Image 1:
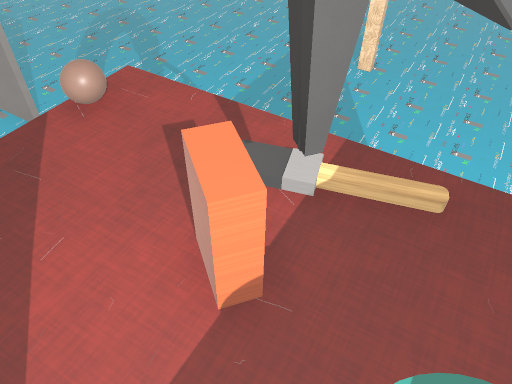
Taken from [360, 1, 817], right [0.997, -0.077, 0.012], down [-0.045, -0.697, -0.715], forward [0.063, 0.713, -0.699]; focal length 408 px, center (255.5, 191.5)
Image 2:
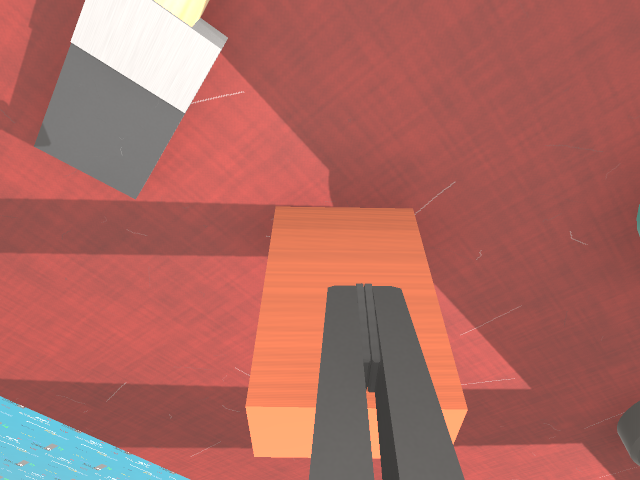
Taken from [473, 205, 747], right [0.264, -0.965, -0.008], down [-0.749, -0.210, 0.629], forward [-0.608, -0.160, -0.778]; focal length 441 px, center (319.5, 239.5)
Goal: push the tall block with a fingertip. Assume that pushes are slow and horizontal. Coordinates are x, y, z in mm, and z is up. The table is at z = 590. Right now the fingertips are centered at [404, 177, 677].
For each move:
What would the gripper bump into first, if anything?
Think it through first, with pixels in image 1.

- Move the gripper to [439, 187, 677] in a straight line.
Path of the gripper's tip: [307, 148] to [365, 134]
Height above the table: 87 mm to 87 mm
Nothing is in the way.
Answer: Nothing
